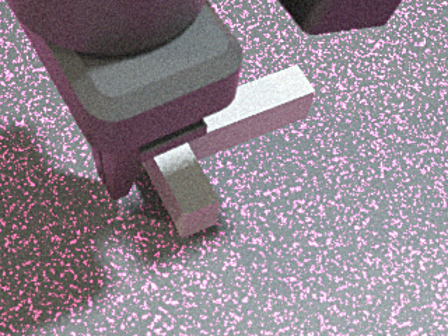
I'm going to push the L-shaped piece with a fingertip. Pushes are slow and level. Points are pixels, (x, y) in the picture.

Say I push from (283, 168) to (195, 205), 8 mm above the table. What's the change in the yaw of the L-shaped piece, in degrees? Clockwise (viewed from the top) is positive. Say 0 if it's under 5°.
9
